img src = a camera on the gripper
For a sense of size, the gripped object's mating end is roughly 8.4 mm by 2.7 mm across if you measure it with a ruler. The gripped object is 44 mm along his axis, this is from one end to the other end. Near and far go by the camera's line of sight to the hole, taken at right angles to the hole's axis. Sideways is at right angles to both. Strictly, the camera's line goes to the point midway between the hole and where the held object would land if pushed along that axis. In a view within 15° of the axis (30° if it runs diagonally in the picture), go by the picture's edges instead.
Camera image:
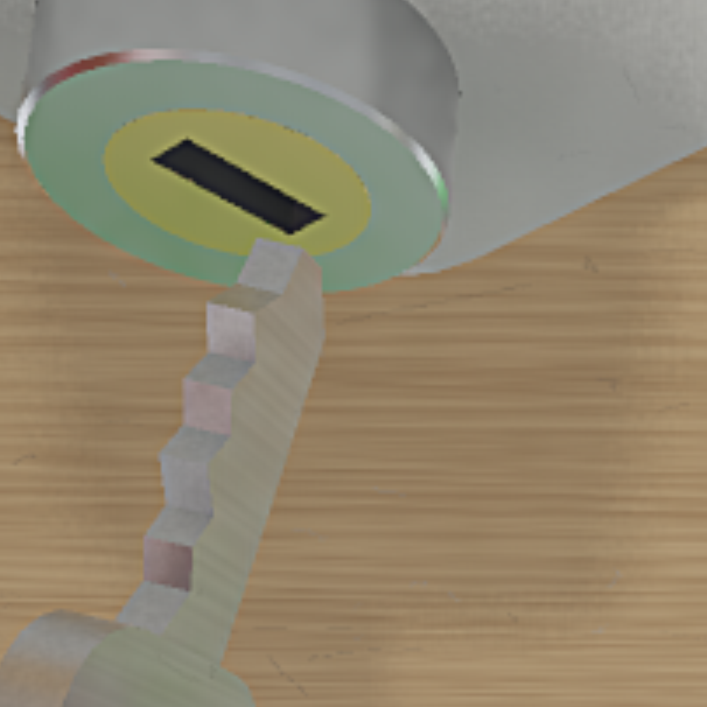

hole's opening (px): (240, 188)
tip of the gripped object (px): (289, 252)
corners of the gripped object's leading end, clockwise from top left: (257, 237), (303, 248), (321, 267), (275, 257)
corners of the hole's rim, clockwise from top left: (150, 159), (186, 137), (326, 215), (290, 235)
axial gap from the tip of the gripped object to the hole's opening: 6.6 mm
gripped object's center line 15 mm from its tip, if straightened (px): (263, 499)
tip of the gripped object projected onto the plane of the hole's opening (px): (300, 150)
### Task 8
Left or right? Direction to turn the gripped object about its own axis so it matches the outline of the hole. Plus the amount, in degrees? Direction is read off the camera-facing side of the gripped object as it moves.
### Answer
34° left
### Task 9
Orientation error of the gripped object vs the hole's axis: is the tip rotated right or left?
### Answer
right
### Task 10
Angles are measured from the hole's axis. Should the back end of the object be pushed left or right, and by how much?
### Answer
Right, 11°
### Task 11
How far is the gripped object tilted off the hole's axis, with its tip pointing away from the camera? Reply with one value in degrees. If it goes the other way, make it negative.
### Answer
-14
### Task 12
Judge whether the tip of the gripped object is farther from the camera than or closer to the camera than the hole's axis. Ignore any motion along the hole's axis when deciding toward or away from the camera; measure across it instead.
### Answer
closer
